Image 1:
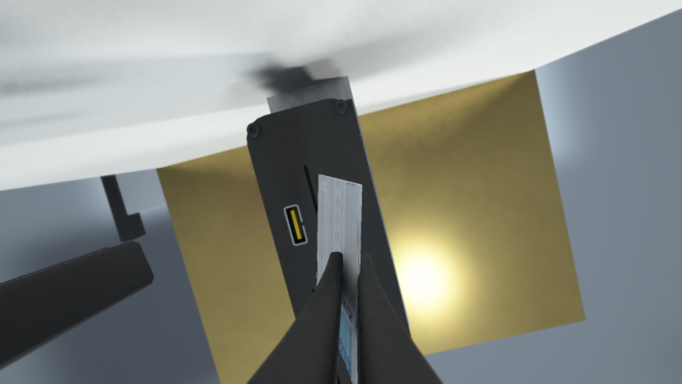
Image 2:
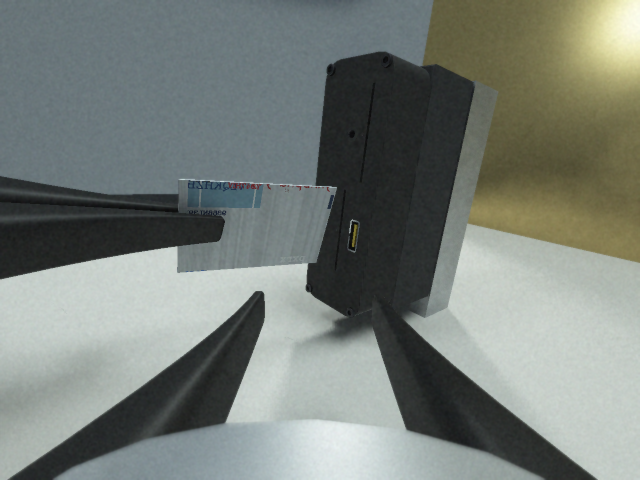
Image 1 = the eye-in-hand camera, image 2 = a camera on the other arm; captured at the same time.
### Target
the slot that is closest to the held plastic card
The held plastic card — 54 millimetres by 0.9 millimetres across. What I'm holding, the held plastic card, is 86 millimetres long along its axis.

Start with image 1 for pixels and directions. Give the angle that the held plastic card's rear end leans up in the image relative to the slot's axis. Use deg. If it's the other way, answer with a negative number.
+3

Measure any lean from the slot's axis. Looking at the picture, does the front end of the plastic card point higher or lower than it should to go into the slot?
lower

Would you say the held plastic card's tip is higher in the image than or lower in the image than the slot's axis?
lower

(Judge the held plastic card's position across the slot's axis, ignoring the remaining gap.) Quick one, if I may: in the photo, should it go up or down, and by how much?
Up, 4 mm

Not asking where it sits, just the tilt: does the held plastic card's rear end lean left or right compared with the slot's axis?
right

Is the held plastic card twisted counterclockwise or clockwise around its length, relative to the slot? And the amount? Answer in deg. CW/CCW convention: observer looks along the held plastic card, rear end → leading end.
clockwise, 16 deg

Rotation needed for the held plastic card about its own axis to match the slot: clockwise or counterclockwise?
counterclockwise
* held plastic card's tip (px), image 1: (318, 232)
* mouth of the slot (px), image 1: (319, 219)
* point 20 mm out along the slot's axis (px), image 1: (314, 227)
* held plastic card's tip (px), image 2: (325, 227)
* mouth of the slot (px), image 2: (339, 231)
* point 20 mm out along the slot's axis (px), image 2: (317, 234)
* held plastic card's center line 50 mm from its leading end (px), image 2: (247, 228)
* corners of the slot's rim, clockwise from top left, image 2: (344, 190), (346, 190), (336, 269), (334, 269)
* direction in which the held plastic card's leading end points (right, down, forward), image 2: [0.89, -0.04, 0.46]
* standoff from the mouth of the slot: 13 mm
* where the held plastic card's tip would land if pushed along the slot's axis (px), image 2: (340, 225)
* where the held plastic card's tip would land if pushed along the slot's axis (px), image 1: (321, 227)

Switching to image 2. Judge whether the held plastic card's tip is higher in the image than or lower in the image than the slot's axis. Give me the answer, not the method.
higher

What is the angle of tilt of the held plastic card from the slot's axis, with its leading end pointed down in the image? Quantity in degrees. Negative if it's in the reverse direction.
+4
